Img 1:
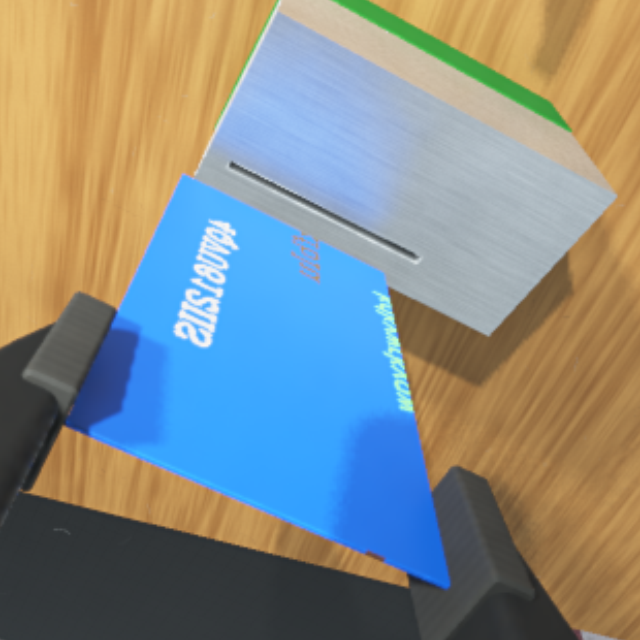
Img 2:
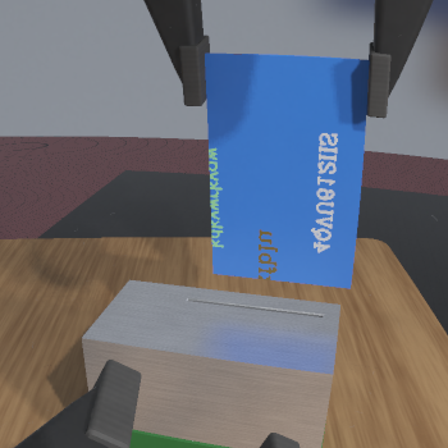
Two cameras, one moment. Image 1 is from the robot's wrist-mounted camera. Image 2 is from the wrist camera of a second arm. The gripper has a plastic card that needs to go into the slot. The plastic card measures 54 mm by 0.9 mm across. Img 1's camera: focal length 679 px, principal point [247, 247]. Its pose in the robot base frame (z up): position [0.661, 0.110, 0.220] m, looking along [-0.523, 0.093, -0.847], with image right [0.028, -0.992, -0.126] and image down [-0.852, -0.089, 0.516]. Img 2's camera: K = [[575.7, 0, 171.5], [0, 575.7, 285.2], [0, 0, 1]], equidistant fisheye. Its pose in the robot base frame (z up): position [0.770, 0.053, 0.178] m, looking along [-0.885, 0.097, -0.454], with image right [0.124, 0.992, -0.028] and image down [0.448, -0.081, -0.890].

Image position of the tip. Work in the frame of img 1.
[284, 225]

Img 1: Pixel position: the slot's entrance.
[325, 213]

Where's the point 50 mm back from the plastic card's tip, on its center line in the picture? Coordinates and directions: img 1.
[276, 345]

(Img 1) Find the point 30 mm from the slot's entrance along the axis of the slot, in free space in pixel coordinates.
[322, 279]

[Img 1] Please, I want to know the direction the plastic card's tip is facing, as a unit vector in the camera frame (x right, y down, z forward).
[0.08, -0.44, 0.89]

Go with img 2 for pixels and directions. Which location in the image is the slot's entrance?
[254, 307]

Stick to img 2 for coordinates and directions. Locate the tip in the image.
[281, 280]

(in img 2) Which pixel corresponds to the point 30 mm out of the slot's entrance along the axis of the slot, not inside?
[257, 237]

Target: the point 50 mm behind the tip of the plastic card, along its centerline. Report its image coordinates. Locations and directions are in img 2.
[285, 157]

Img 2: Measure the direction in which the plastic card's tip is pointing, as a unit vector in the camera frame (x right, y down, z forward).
[0.06, 0.84, 0.53]

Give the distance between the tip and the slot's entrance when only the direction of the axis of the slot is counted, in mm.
12.2 mm

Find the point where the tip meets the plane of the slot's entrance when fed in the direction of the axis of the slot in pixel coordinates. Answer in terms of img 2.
[279, 308]

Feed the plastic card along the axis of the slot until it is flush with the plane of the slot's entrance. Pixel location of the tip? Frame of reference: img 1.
[288, 202]

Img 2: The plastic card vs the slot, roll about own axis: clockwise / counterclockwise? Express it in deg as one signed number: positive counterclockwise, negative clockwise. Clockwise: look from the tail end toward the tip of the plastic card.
0

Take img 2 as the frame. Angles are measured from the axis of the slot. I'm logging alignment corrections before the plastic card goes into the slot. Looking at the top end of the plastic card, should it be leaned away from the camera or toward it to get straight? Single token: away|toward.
away

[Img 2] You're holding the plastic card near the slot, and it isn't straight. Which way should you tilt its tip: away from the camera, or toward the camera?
toward

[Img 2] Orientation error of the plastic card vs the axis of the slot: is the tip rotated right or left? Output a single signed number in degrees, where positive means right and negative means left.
1

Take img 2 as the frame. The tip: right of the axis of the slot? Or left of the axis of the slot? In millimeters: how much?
right, 9.9 mm

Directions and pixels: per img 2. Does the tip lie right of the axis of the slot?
yes

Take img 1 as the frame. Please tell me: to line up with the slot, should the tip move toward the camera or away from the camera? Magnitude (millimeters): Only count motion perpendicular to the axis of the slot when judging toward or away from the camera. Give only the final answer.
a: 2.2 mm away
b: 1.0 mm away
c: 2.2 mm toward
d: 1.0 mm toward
a

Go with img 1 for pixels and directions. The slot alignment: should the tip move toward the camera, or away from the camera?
away
